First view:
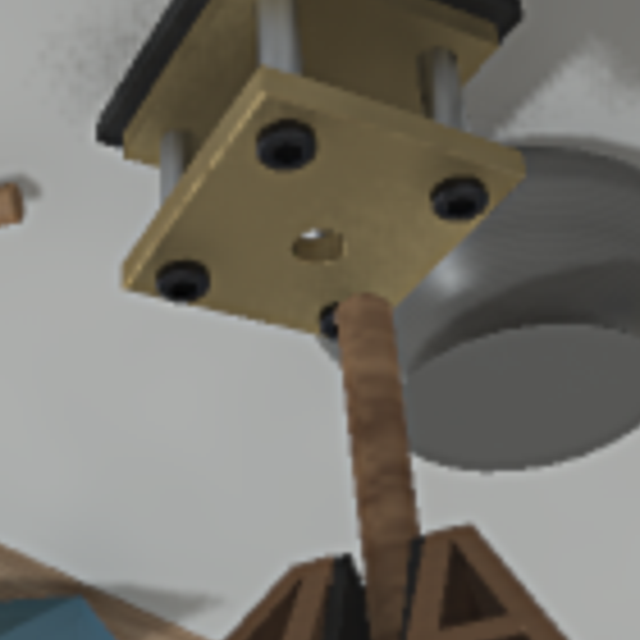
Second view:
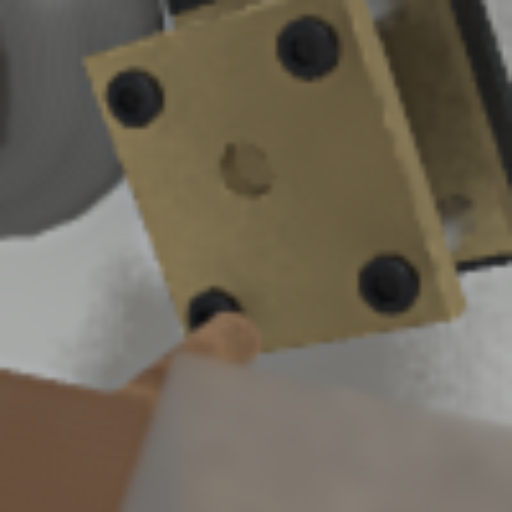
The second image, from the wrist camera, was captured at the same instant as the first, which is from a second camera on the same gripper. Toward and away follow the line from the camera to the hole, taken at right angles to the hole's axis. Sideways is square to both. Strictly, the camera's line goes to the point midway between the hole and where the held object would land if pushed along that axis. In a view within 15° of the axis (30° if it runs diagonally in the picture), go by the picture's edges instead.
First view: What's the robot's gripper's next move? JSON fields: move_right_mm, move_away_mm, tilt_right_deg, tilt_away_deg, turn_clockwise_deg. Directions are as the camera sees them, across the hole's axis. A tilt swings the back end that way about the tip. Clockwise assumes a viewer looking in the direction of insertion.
{"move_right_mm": -4.0, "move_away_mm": 12.1, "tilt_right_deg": 0, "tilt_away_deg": -2, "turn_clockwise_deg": 0}

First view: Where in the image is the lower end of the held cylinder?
[363, 306]

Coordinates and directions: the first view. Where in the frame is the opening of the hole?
[319, 248]

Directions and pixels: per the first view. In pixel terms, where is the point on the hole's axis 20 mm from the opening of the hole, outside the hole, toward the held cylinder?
[334, 396]

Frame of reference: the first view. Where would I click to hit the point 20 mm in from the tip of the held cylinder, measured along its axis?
[383, 483]

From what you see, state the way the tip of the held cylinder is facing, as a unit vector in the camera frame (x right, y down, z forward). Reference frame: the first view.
[-0.15, -0.88, 0.45]

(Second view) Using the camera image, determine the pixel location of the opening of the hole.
[244, 171]

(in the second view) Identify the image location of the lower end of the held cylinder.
[236, 337]

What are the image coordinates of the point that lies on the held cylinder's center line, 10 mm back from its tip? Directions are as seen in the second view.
[185, 377]

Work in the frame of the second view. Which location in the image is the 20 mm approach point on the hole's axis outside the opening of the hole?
[151, 236]

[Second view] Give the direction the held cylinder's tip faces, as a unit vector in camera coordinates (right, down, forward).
[0.50, -0.35, 0.79]

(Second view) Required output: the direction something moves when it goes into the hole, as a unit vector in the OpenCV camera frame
[0.48, -0.37, 0.79]

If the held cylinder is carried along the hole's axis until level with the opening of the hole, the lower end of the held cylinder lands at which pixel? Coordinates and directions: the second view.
[309, 273]

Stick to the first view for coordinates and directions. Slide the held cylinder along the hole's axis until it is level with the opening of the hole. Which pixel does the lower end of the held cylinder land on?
[348, 177]

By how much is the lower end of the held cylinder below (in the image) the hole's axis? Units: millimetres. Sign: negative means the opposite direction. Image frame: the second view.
+12.7

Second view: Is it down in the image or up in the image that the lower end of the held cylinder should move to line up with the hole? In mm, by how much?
12.7 mm up
